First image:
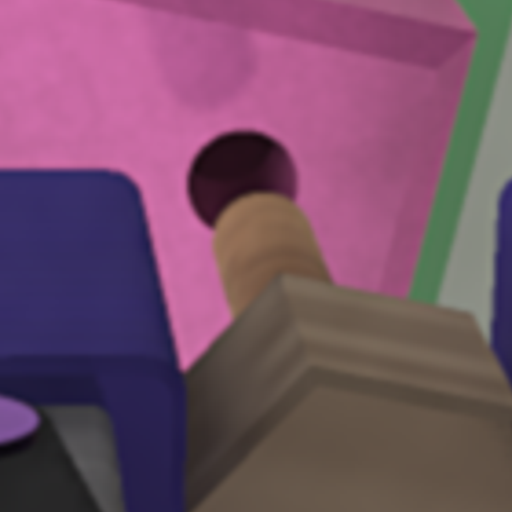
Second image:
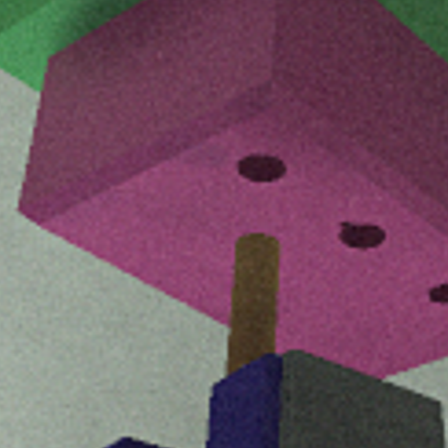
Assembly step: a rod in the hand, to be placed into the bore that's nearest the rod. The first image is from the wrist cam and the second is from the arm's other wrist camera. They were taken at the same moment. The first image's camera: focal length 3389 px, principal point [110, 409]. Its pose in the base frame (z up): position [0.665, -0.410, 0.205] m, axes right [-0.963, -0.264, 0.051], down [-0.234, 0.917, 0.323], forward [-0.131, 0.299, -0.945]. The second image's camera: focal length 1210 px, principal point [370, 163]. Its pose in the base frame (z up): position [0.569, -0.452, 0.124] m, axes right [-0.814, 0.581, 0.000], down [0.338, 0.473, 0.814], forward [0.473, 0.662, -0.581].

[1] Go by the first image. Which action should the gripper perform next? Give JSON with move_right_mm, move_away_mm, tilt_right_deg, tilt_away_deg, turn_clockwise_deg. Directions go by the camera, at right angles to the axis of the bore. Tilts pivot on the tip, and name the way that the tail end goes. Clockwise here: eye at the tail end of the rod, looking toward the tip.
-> {"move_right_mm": 0.0, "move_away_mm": -0.1, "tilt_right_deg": 0, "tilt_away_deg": 0, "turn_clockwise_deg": 0}
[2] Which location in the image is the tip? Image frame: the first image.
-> [263, 242]
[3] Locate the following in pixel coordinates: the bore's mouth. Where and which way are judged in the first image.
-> [242, 184]
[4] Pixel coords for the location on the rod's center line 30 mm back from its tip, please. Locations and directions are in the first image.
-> [339, 470]
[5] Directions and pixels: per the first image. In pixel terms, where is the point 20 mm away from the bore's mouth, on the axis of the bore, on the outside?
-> [284, 308]
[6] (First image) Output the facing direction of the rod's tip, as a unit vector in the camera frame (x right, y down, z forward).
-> [-0.05, -0.32, 0.95]
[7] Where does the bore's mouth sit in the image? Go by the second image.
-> [261, 168]
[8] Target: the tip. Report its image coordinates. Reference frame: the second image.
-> [258, 245]
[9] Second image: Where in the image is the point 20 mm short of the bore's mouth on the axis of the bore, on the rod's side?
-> [250, 334]
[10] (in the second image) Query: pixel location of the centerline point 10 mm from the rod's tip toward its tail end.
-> [252, 331]
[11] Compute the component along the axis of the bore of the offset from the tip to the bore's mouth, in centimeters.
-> 1.0 cm
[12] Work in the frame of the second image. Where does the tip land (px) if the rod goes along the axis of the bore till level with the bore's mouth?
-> [262, 168]
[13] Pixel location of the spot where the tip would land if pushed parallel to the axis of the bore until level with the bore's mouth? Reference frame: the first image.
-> [244, 186]
